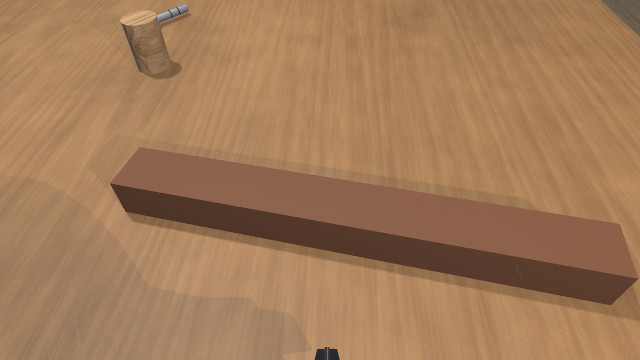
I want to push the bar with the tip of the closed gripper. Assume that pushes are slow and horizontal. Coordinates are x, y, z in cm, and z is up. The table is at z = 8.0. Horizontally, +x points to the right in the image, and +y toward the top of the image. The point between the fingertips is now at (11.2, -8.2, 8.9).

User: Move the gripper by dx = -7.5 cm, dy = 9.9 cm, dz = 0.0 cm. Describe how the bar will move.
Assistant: It slides, and turns clockwise by about 15° (seen from above).
